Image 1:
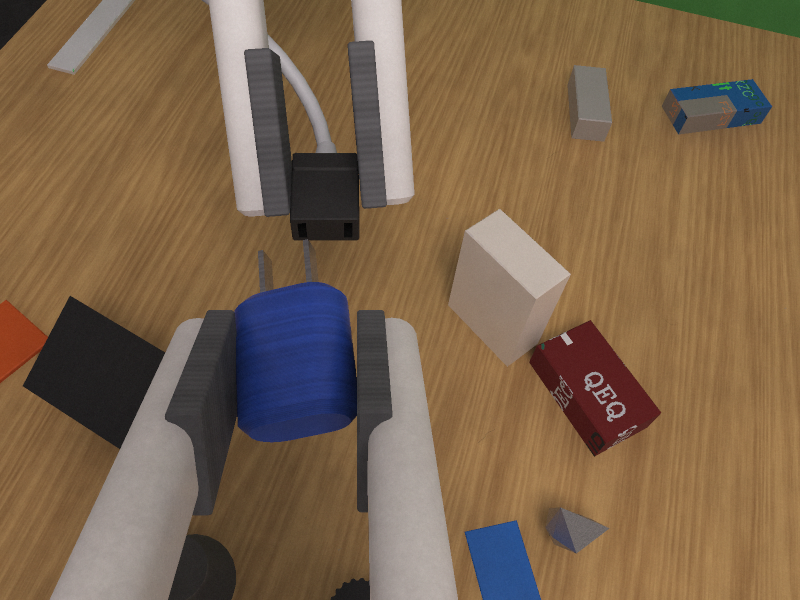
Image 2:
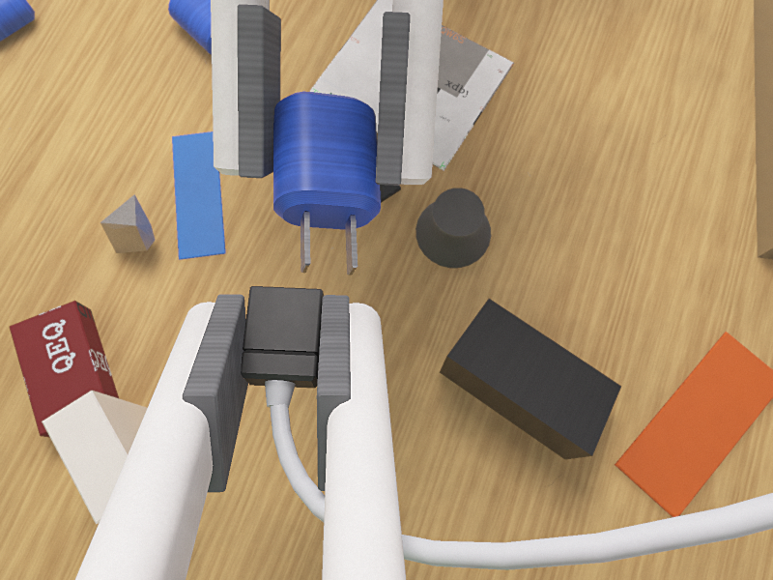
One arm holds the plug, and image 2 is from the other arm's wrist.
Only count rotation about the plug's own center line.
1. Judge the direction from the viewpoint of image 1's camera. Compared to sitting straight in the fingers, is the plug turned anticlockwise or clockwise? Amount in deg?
16° anticlockwise
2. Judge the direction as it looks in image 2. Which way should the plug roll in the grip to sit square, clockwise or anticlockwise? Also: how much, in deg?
16° anticlockwise
